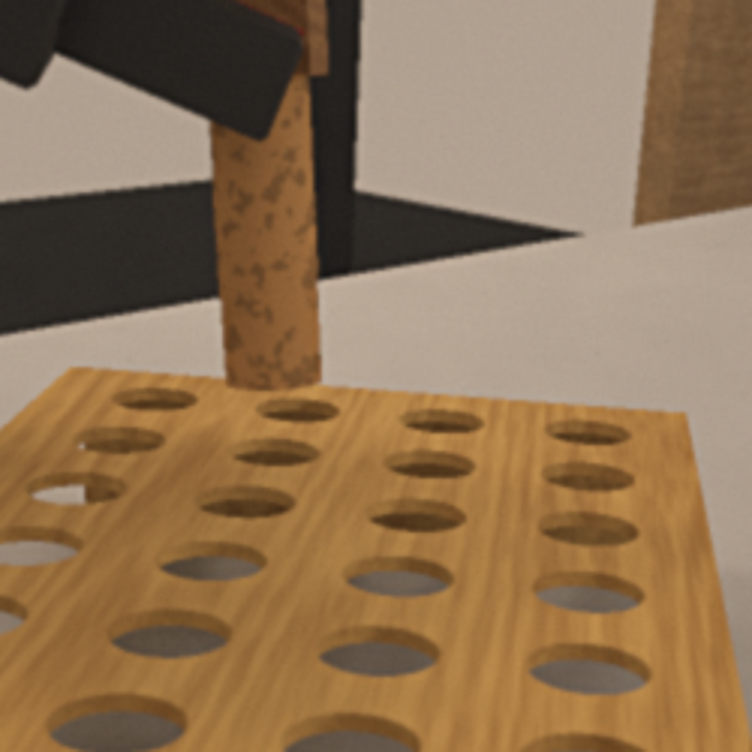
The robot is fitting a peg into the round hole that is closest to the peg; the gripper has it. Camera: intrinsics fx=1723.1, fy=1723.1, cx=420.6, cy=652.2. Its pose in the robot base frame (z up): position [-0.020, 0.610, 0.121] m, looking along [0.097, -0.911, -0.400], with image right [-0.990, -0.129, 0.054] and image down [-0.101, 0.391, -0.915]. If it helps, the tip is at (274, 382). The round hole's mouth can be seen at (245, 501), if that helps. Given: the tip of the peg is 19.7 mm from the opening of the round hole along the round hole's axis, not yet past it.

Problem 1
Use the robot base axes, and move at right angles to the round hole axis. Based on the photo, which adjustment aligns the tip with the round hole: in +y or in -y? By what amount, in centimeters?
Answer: -y, 0.06 cm

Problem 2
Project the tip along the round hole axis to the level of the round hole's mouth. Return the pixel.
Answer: (271, 505)

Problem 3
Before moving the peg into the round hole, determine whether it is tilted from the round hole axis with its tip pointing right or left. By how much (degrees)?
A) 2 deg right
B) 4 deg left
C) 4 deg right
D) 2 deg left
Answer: C

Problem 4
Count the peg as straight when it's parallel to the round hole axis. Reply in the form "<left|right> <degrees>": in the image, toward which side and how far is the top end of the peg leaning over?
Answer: left 4

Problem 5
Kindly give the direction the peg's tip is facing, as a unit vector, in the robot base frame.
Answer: [-0.09, 0.08, -0.99]

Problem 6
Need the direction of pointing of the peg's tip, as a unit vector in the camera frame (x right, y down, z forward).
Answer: [0.03, 0.95, 0.31]

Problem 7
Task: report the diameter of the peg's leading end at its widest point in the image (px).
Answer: 96 px

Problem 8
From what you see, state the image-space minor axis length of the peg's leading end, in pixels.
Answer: 16 px

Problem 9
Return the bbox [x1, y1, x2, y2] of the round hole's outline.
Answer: [194, 485, 296, 518]

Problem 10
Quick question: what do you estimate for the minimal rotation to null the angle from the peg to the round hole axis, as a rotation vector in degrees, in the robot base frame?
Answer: [-5, -5, 0]

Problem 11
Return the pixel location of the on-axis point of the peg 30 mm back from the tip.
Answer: (262, 179)

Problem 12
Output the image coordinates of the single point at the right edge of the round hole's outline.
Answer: (296, 502)

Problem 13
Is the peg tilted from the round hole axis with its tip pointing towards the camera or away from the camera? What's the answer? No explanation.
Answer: towards

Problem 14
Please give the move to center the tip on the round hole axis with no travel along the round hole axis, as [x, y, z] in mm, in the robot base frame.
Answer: [4.4, -0.6, 0.0]

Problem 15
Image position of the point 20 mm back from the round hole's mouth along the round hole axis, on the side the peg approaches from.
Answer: (247, 377)

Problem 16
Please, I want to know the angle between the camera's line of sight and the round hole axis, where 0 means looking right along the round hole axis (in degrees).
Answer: 71 deg

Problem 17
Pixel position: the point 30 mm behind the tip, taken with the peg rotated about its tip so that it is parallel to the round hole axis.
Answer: (278, 181)

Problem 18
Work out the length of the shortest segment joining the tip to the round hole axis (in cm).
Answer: 0.44 cm
